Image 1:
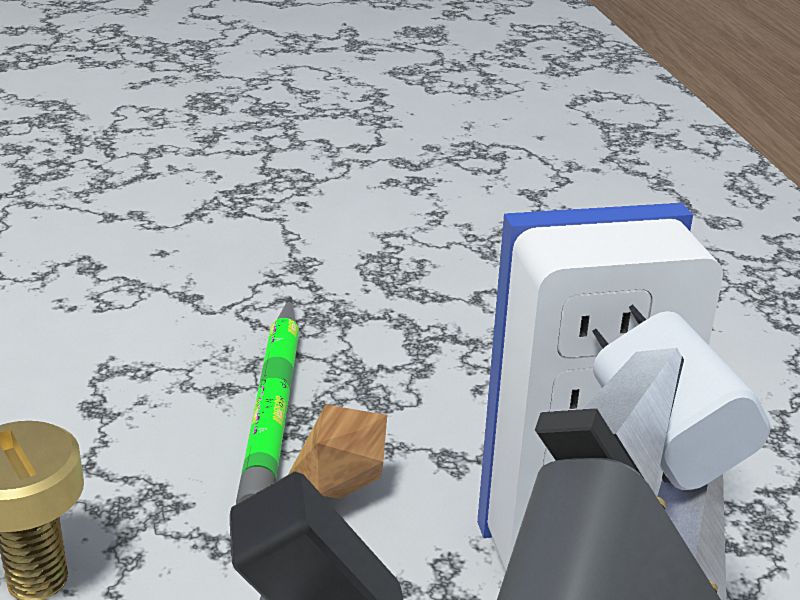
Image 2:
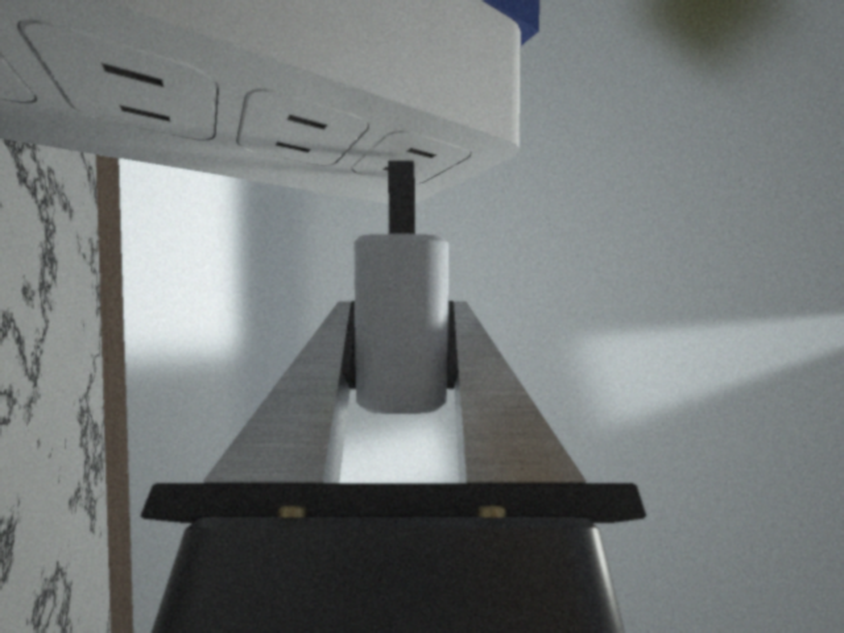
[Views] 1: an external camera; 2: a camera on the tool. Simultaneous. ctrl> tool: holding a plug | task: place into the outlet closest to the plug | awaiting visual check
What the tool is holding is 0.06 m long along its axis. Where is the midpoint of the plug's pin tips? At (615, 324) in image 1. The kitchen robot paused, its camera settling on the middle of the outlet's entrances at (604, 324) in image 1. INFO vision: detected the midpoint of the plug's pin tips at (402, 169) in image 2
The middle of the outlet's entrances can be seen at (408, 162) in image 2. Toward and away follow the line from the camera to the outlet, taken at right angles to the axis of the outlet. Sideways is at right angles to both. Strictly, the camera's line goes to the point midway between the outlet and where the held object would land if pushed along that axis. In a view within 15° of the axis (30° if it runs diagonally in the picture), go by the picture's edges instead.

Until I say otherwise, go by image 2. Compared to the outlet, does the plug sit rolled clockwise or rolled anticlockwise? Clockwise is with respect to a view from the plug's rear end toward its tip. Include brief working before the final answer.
Across its tip, its midline runs from (390, 169) to (414, 169)
Matched to the outlet, that would run from (391, 167) to (413, 171)
So it's rolled about 32° anticlockwise
So: Anticlockwise
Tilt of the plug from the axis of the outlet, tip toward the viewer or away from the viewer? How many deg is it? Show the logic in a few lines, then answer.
Tip at (402, 169)
50 mm back along its center line: (403, 359)
If it were straight, that would be at (403, 361)
The difference has a component of 2.0 px away from the viewer
At about 0.62 px/mm, that's 2.0 / 0.62 = 3.2 mm
Its rear end leans asin(3.2 / 50) = 4° that way, so its tip points toward the viewer
So: 4 degrees toward
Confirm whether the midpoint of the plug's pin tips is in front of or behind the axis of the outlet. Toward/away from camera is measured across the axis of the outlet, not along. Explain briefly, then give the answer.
Image 2: tip at (402, 169), outlet at (408, 162)
Image 1: tip at (615, 324), outlet at (604, 324)
Let g be the gap along the axis, d the offset away from image 2's camera, and s the offset to the right in image 2
s ≈ -1.4 mm
In image 2 it looks 1.6 mm out along the axis: 0.93 g + 0.37 d = 1.6
In image 1 it looks 2.7 mm across the axis (right is positive): 1.0 d + 0.09 s = 2.7
Solving: g = 0.6 mm, d = 2.8 mm
So: Behind
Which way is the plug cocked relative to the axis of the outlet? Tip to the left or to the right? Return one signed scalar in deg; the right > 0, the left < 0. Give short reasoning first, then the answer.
Tip at (402, 169)
50 mm back along its center line: (403, 359)
If it were straight, that would be at (403, 361)
The difference has a component of 0.2 px to the left
At about 3.73 px/mm, that's 0.2 / 3.73 = 0.1 mm
Its rear end leans asin(0.1 / 50) = 0° that way
So: 0
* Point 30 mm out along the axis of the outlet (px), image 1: (643, 382)
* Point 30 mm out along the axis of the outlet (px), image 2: (408, 282)
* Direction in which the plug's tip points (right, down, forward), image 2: [0.00, -0.99, -0.10]
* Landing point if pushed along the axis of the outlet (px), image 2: (402, 167)
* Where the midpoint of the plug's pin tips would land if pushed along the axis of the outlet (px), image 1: (615, 323)
